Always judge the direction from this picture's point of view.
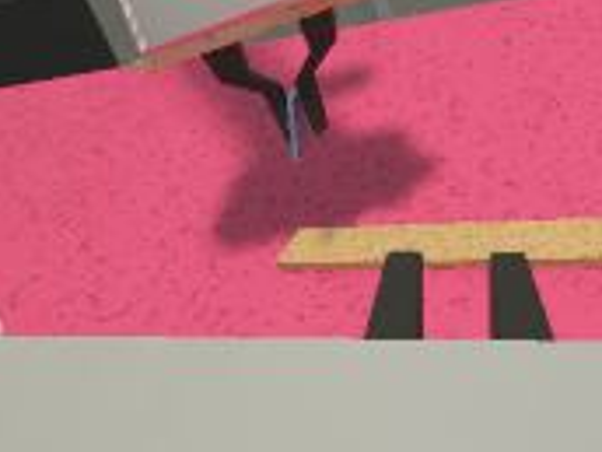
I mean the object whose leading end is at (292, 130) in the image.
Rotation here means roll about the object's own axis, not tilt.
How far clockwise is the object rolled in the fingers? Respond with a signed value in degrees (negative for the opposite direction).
16
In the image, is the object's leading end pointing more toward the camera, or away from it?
Toward
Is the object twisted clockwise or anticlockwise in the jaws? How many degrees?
16° clockwise
